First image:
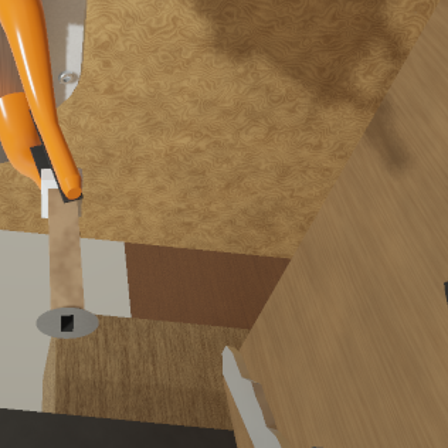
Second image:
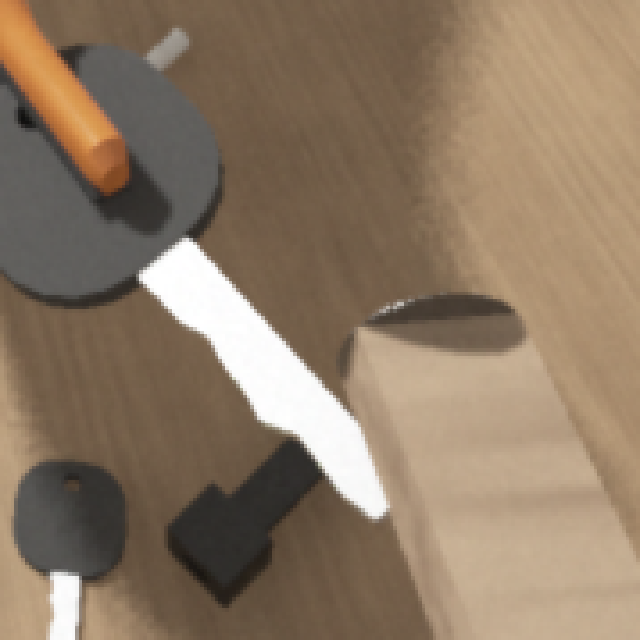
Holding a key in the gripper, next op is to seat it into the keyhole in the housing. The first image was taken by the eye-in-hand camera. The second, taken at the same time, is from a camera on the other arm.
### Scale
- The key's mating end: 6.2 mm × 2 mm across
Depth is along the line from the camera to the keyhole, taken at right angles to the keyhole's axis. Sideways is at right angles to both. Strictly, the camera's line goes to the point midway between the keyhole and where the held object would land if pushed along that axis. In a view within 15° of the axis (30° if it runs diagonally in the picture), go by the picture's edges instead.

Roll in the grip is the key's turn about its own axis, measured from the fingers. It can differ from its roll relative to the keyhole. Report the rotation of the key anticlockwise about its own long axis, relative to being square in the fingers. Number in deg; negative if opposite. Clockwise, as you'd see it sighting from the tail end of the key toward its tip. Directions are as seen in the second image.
-19

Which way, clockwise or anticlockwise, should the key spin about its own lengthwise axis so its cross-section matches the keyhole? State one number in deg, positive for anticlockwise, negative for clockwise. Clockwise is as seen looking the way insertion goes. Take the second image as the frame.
19

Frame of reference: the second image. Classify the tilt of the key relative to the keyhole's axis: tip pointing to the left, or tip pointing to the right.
Right

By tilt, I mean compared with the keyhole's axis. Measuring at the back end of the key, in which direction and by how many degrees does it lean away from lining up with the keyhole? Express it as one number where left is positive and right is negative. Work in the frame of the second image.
+24°

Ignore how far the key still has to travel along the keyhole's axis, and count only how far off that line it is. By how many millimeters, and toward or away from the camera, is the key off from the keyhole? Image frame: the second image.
30 mm away from the camera.

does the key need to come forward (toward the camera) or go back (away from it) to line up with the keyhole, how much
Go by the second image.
forward, 30 mm

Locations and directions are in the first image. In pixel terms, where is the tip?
(228, 350)

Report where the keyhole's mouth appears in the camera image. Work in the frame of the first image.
(67, 323)

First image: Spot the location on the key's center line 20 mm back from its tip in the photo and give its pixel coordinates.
(269, 436)

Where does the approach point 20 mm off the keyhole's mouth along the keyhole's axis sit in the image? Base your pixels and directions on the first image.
(72, 435)

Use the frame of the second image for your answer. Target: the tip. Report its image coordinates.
(385, 514)

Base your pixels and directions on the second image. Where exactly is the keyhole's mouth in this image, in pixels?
(428, 347)

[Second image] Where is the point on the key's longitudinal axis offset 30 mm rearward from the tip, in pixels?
(150, 247)

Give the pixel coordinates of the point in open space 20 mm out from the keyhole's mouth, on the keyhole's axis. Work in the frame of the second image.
(330, 113)

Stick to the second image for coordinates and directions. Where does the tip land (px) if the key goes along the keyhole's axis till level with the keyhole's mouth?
(402, 562)

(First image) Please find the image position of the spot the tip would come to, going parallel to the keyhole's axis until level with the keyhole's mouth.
(224, 331)

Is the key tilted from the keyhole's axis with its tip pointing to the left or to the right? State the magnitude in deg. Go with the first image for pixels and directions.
Left, 5°

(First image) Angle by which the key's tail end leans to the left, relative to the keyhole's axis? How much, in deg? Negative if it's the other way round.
-5

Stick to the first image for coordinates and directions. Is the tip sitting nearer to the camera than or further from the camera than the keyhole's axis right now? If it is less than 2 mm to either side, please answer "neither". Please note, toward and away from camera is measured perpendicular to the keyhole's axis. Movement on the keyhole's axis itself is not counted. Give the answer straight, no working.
Further

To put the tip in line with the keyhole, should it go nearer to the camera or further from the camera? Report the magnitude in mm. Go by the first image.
Nearer, 9 mm
